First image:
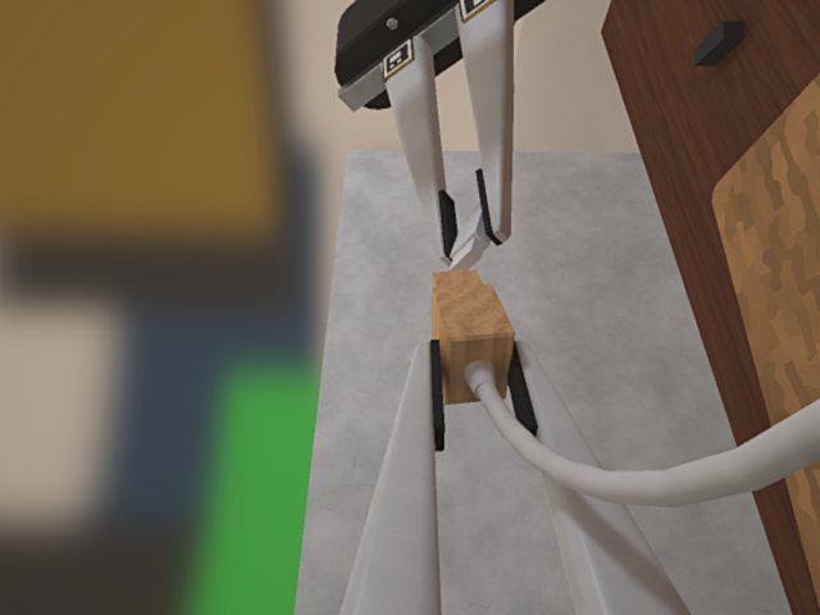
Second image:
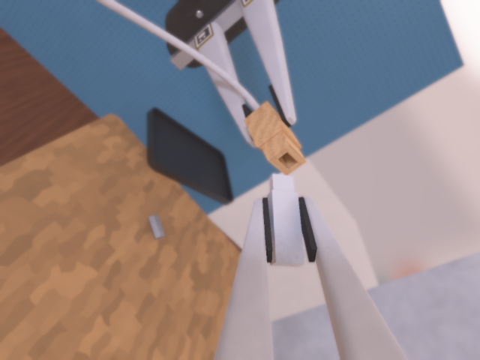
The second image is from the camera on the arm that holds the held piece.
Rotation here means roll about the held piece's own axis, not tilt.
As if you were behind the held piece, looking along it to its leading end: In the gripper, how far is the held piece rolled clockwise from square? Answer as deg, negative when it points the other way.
+18
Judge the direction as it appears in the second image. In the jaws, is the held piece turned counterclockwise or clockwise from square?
clockwise
